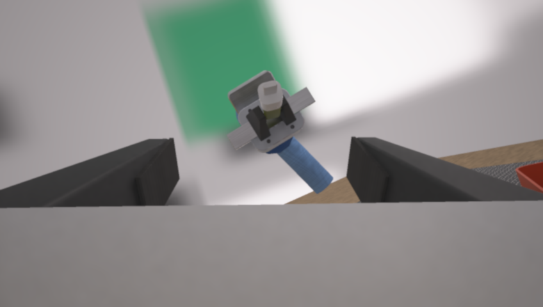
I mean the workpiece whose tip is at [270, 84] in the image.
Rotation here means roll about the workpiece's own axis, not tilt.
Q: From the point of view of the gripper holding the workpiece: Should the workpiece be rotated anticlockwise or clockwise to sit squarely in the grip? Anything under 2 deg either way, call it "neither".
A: Clockwise
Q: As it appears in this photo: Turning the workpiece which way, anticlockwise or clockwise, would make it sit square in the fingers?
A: Anticlockwise
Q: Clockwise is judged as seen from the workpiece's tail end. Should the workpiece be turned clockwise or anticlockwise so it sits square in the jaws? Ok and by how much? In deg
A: 17 deg clockwise
